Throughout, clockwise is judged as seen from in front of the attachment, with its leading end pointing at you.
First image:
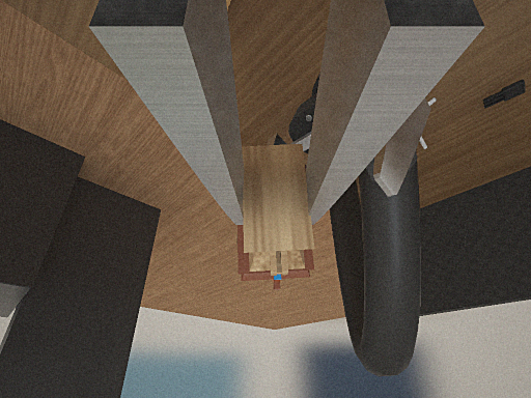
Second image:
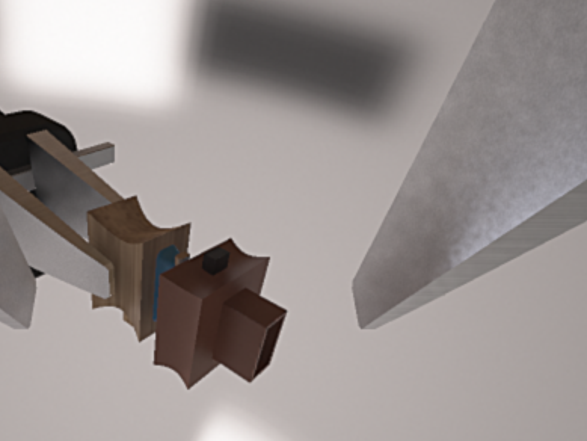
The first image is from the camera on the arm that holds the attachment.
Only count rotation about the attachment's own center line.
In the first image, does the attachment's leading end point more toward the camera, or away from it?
away
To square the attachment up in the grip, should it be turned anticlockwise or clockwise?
anticlockwise
